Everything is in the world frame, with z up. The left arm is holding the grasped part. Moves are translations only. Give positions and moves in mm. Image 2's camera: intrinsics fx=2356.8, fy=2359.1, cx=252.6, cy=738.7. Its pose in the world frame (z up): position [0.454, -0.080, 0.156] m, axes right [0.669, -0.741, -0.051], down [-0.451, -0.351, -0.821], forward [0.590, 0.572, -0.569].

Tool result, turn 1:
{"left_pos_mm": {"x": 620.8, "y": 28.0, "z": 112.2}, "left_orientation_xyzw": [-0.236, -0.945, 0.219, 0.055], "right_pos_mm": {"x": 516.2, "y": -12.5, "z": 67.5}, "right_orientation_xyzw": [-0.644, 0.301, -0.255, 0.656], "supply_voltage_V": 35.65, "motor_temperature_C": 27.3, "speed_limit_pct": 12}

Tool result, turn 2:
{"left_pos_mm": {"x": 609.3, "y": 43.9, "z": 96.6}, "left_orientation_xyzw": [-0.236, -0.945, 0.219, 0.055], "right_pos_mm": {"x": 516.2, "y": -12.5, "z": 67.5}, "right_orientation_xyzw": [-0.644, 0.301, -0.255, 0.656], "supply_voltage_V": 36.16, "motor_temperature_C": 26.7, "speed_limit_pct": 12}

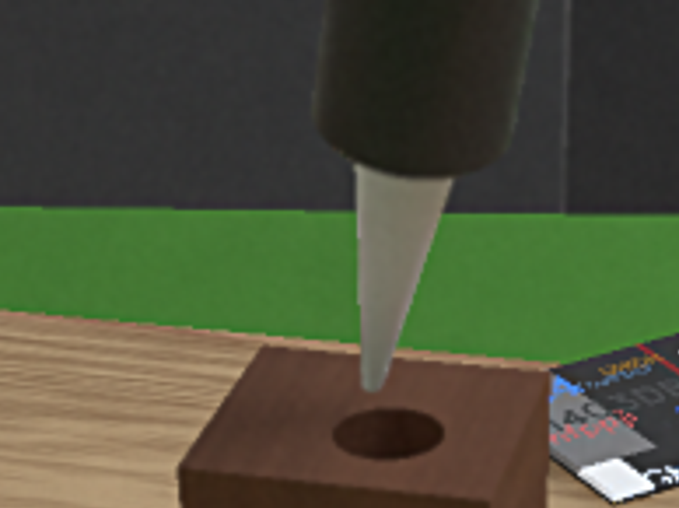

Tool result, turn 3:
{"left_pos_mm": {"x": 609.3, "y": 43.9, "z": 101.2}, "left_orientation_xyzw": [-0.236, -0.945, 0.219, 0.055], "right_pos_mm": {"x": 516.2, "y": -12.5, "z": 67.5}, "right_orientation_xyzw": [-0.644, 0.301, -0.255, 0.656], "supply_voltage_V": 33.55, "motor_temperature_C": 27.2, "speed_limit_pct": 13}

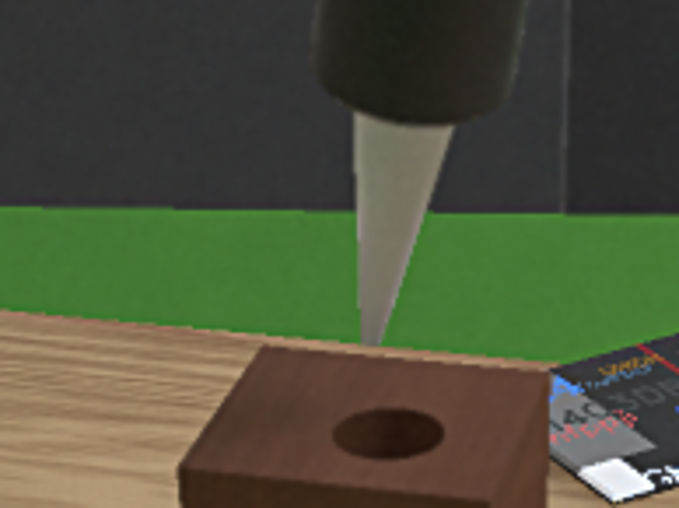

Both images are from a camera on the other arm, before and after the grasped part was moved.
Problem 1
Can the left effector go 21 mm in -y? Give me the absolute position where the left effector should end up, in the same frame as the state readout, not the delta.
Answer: {"x": 609.3, "y": 22.9, "z": 101.2}
